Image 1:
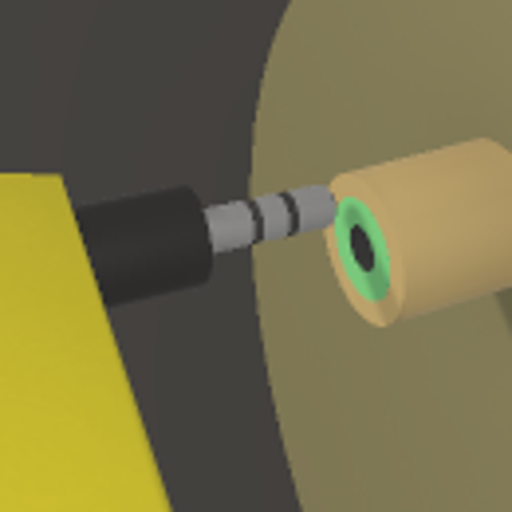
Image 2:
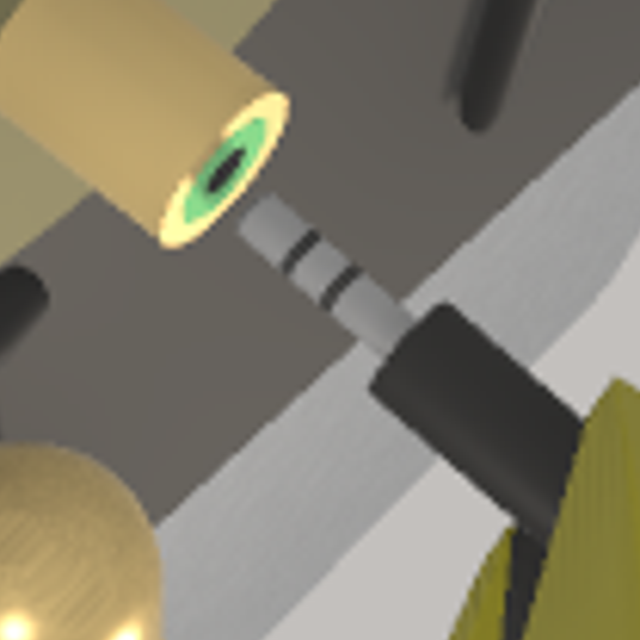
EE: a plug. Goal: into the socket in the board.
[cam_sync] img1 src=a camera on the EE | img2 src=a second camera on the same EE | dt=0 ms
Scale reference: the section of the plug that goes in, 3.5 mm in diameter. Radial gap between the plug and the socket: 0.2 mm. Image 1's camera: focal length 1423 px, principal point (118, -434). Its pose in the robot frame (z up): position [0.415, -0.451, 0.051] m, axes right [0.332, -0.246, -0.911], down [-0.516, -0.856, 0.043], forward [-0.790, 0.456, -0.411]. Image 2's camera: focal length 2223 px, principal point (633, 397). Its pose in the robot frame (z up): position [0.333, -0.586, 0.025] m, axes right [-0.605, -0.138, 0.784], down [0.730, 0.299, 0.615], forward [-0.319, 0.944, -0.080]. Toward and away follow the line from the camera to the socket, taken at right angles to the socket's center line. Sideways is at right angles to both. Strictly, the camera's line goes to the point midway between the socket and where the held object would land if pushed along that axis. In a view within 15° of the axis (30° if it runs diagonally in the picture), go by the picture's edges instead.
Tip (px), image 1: (329, 204)
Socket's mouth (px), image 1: (362, 248)
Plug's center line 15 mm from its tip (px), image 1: (179, 237)
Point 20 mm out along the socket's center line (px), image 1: (156, 307)
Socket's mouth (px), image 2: (225, 170)
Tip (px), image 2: (249, 208)
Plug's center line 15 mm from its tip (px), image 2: (419, 356)
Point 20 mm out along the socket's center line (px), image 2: (465, 361)
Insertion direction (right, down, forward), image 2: [-0.78, -0.62, 0.08]
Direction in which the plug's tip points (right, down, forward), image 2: [-0.76, -0.65, 0.06]
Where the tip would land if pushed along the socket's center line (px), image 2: (229, 192)
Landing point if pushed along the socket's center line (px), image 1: (346, 199)
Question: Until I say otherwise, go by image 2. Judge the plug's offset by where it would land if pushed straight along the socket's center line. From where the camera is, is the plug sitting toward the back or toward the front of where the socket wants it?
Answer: back
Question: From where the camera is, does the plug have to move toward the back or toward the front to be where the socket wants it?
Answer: front
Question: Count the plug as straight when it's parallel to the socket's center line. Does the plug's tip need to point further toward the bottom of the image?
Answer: Yes
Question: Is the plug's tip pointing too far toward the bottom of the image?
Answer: No
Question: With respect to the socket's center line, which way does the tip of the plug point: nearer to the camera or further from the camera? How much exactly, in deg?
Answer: Nearer, 1.2°
